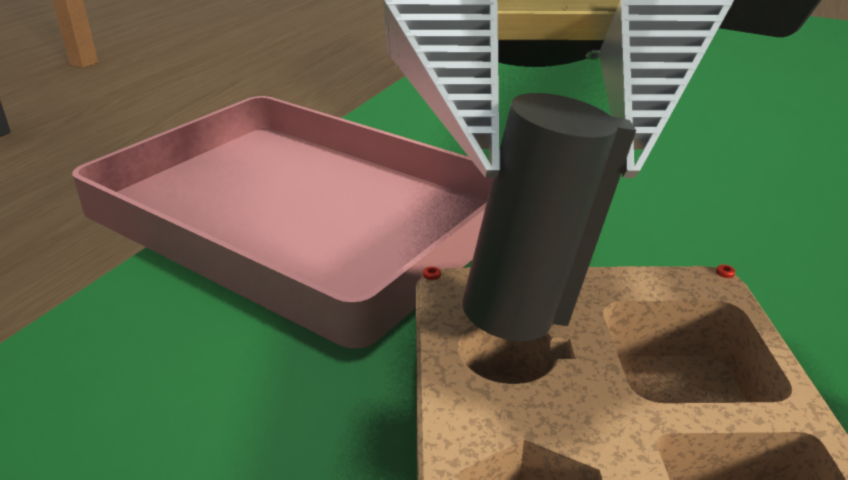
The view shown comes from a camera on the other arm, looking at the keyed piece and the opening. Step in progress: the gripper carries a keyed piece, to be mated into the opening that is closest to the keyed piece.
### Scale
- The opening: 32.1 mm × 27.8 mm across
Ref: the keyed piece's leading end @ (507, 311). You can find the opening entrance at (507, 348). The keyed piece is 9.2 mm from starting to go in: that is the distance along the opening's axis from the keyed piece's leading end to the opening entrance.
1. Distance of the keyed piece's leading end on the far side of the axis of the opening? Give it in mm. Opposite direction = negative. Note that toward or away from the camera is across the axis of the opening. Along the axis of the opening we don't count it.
6.0

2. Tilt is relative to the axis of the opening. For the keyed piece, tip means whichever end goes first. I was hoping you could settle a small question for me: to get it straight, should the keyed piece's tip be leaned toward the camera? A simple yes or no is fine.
No

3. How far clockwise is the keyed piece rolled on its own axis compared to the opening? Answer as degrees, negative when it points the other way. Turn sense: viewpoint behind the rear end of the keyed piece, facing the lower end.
1

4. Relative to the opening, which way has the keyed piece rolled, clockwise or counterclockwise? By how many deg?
1° clockwise

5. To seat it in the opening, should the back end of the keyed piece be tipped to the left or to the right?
left

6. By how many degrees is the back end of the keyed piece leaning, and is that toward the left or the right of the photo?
9°, toward the right.

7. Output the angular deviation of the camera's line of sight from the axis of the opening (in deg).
49

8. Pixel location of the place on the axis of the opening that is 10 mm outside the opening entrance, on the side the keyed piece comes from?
(510, 322)

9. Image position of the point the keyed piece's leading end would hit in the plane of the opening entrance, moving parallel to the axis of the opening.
(505, 335)

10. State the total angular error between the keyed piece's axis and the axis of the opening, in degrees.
9
